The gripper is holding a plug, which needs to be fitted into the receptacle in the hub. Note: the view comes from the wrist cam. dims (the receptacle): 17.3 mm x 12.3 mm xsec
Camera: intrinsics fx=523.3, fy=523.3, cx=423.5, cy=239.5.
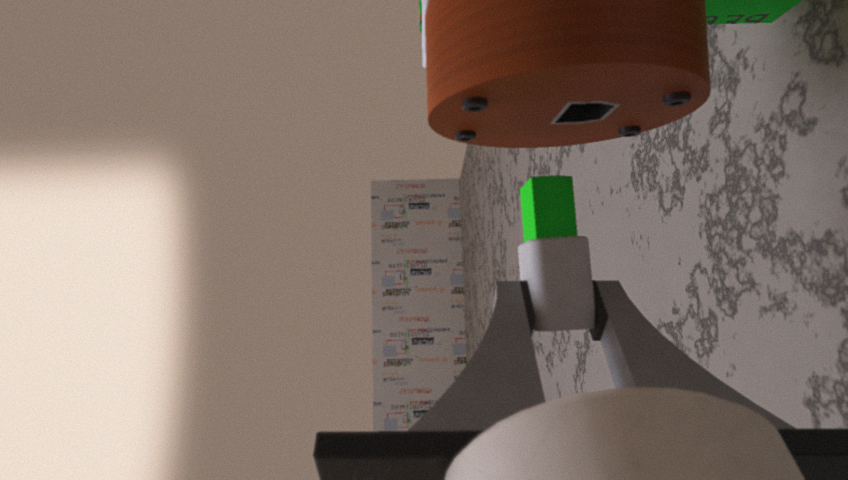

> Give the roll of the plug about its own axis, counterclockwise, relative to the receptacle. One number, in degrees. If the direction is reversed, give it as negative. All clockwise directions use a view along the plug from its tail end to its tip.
0
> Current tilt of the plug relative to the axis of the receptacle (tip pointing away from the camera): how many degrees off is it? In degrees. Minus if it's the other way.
+1
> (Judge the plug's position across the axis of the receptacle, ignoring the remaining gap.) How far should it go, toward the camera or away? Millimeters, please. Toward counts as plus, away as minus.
+7.4 mm
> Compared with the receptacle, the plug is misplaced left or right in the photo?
Left
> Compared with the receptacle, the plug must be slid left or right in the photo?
Right
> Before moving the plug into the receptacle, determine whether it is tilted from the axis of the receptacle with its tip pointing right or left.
Left
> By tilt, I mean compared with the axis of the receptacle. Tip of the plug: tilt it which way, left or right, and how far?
2° to the right
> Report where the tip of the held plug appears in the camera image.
(545, 181)
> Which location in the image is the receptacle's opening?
(584, 113)
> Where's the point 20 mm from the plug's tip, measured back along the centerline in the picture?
(551, 250)
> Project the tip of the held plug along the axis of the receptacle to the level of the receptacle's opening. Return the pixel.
(543, 124)
